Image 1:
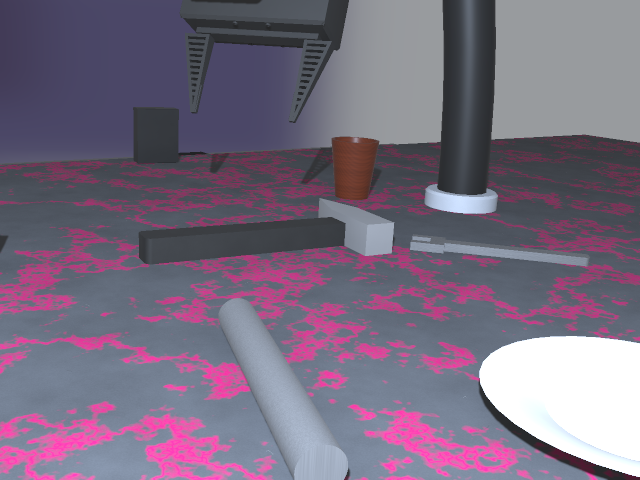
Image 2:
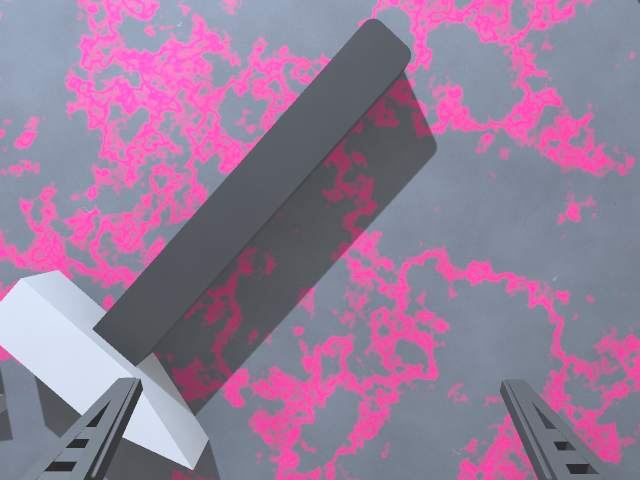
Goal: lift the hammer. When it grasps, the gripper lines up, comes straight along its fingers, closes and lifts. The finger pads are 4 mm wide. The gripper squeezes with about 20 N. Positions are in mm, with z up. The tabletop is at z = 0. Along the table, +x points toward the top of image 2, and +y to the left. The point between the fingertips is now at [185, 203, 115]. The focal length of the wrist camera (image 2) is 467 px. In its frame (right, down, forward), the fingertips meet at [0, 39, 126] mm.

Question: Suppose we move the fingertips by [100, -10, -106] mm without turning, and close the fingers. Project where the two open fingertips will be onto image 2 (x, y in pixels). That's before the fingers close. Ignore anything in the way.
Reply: [241, 99] and [441, 99]

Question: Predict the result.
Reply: It swings in the fingers, since they grip too far from its center of mass.

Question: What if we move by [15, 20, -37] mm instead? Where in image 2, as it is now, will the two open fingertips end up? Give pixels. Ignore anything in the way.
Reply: [124, 301] and [403, 302]

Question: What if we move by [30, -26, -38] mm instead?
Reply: [255, 257] and [534, 258]

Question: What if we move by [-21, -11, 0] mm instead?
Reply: [182, 458] and [537, 460]

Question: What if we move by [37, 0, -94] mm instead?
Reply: [217, 231] and [425, 232]

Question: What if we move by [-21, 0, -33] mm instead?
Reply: [180, 407] and [462, 408]

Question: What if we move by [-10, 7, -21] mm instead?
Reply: [145, 389] and [451, 390]
